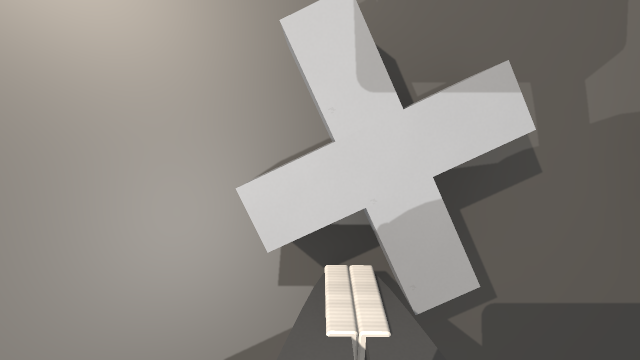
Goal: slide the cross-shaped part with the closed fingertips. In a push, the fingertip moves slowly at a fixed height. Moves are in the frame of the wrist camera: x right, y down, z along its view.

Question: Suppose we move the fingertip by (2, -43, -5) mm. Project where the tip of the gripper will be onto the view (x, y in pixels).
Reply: (355, 144)

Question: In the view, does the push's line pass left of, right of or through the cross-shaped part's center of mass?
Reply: Left of it

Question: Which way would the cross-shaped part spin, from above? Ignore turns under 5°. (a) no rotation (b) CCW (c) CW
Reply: c
